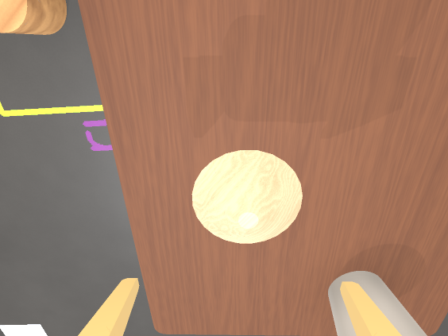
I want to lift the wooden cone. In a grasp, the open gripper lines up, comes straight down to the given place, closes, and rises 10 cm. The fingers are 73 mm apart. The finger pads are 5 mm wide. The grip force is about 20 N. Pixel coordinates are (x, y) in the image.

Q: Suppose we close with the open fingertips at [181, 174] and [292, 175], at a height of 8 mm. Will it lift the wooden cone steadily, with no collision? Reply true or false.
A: false
